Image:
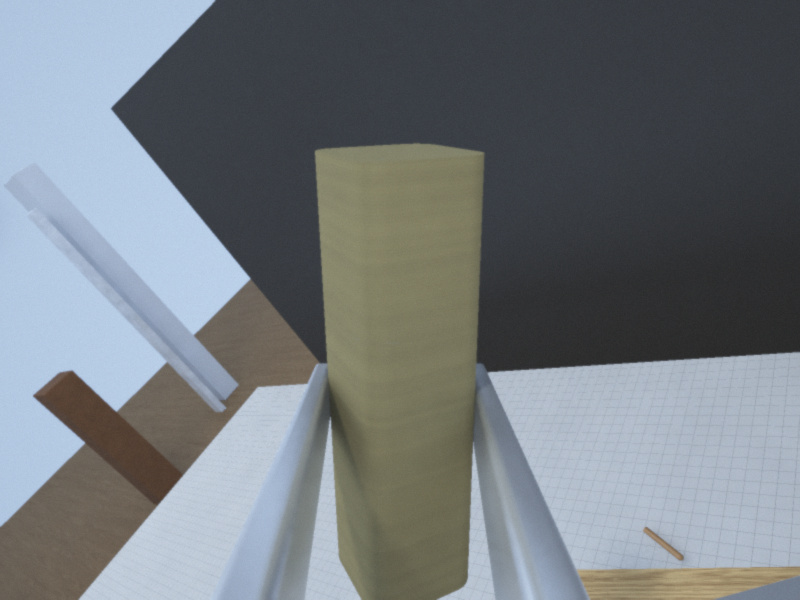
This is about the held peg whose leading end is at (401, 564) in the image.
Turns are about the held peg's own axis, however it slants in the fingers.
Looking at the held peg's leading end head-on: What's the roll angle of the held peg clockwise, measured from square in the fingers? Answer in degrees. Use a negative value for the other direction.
27
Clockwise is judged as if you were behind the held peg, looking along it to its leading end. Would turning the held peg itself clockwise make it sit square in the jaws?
Yes
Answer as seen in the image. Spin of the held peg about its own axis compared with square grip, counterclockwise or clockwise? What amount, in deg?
Counterclockwise, 27°
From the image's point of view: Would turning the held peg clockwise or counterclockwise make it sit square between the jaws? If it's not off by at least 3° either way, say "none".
Clockwise
